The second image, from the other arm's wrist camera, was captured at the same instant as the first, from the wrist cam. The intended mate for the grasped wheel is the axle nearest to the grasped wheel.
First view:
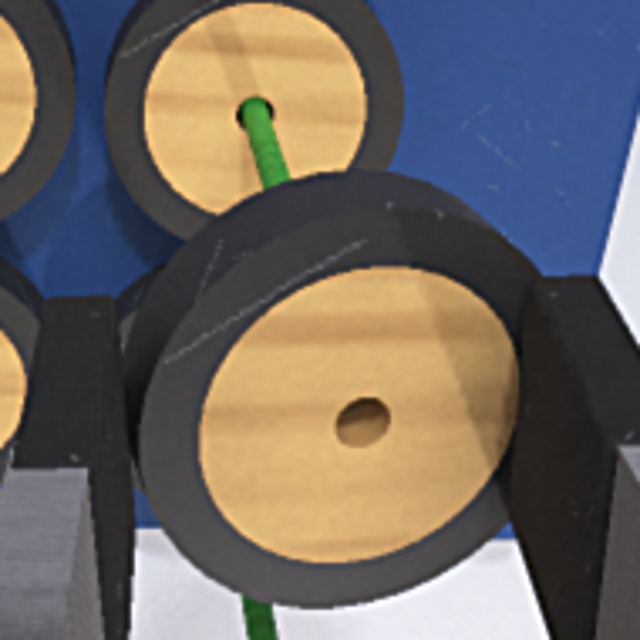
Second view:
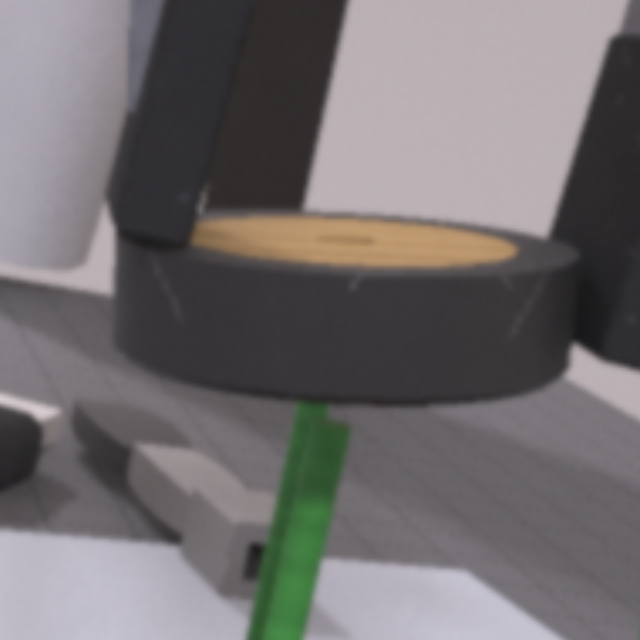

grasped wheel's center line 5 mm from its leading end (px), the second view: [343, 295]
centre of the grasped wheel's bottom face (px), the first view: [326, 369]
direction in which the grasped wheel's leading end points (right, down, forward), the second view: [-0.05, 0.97, 0.24]
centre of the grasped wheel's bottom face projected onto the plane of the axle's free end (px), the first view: [318, 344]
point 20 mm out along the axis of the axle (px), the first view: [356, 433]
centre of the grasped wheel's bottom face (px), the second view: [339, 357]
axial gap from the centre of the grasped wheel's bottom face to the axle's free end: 4.7 mm
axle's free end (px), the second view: [332, 423]

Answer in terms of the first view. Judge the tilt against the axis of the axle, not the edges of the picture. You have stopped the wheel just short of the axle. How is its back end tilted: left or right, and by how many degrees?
Right, 9°

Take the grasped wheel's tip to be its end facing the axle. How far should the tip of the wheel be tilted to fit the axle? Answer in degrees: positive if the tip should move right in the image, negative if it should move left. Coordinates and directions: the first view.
+9°
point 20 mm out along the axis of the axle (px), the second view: [389, 170]
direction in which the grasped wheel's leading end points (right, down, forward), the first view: [-0.23, -0.47, 0.85]
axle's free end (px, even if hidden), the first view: [318, 313]
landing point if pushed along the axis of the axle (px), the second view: [326, 414]

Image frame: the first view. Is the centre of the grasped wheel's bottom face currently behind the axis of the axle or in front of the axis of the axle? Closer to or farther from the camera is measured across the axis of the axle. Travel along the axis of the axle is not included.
behind

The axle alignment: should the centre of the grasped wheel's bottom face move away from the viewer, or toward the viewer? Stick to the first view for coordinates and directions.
toward
